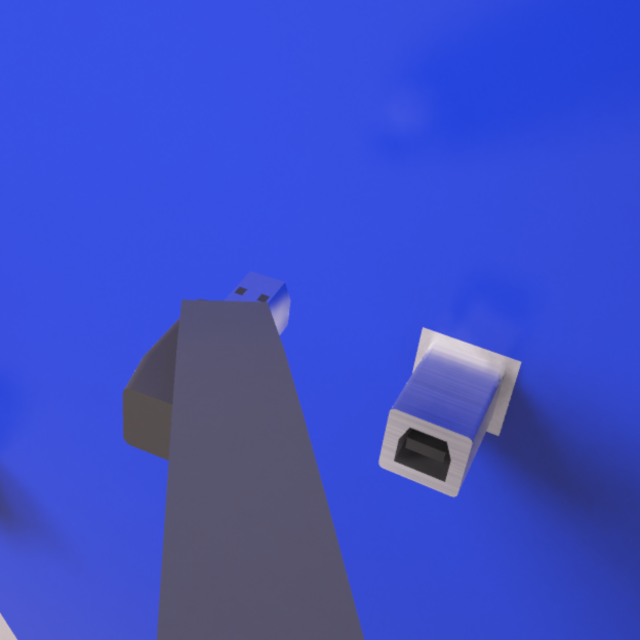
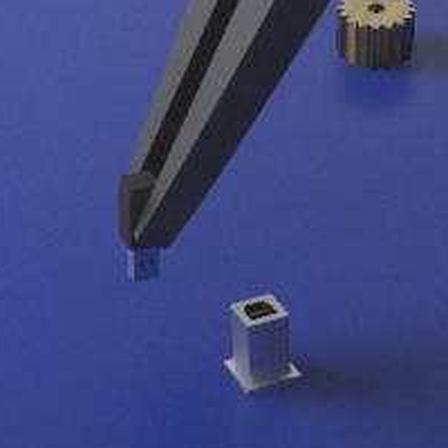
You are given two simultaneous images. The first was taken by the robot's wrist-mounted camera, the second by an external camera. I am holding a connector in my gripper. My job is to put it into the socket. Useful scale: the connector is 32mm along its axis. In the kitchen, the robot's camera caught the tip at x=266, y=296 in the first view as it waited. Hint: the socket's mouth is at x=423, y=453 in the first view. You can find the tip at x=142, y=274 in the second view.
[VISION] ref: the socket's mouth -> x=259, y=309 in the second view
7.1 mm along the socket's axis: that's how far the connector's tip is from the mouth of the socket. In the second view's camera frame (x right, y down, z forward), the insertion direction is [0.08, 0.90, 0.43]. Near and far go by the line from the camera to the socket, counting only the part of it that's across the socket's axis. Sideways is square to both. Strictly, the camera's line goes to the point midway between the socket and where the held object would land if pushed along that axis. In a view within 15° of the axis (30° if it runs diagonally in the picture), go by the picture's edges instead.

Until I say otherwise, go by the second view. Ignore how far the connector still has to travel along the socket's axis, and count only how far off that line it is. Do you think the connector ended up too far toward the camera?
No
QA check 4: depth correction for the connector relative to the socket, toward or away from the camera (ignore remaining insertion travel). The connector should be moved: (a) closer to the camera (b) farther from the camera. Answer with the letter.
a
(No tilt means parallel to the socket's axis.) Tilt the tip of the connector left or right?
Right
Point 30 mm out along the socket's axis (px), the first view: x=352, y=589
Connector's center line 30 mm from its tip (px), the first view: x=166, y=416
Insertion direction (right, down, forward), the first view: [0.46, -0.45, 0.77]
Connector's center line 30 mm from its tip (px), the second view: x=140, y=187
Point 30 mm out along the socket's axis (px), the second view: x=254, y=223
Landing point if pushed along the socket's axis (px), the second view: x=144, y=294
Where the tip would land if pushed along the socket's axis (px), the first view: x=287, y=274
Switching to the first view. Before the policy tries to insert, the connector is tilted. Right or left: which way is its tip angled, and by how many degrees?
Left, 3 degrees
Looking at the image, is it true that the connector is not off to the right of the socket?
Yes
